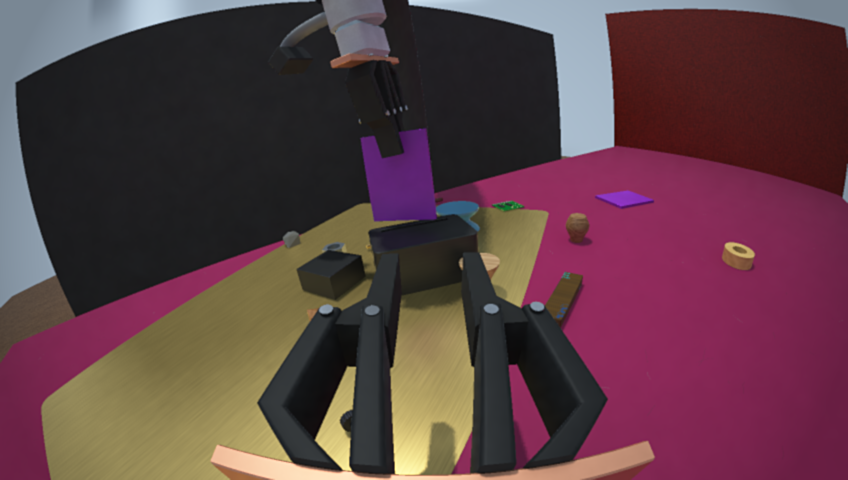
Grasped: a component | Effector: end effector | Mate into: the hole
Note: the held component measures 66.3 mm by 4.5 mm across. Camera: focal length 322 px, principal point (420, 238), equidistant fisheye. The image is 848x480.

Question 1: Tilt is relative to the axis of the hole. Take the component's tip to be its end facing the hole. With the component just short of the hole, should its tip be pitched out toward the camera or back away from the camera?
Back away from the camera
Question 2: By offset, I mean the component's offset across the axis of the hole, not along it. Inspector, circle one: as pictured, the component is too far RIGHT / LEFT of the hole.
Left
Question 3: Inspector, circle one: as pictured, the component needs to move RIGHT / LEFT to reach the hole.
Right
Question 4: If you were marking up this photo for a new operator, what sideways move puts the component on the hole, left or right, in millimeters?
Right, 9 mm
